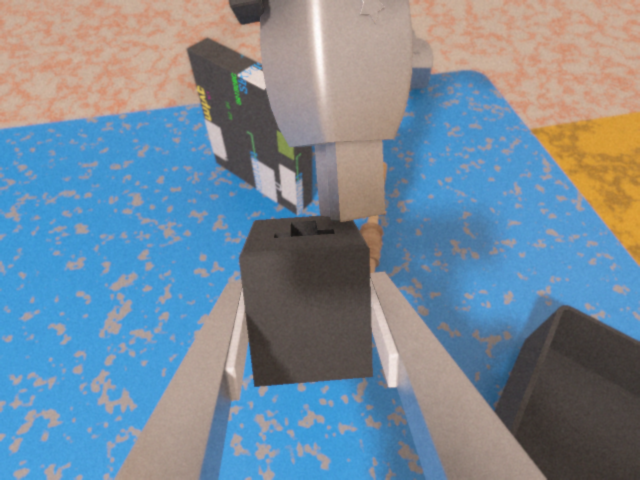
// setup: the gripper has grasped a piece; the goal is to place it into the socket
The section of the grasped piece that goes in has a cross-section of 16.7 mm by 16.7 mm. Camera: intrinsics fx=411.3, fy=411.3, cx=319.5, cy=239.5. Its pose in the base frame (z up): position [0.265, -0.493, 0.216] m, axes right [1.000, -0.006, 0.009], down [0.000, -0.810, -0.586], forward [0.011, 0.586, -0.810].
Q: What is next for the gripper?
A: Swing the piece's rear end 5.1° closer to the camera, pivoting on its tip. Turn it 31.6° clockwise, as seen from its rear end. Move the piece 13 mm left and 1 mm closer to the camera. Then push it straight in.
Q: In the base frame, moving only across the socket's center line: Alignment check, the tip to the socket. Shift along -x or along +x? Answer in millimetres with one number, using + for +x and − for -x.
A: -13
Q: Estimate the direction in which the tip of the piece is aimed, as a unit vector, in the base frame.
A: [0.07, -0.68, -0.73]
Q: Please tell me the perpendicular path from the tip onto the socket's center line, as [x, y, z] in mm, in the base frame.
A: [-12.8, -1.5, 0.2]
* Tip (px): (345, 216)
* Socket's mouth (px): (303, 228)
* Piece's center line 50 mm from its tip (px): (334, 38)
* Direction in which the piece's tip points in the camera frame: [0.07, 0.98, 0.20]
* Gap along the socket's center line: 3 mm
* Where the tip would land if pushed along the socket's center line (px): (346, 224)
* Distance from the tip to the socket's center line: 13 mm
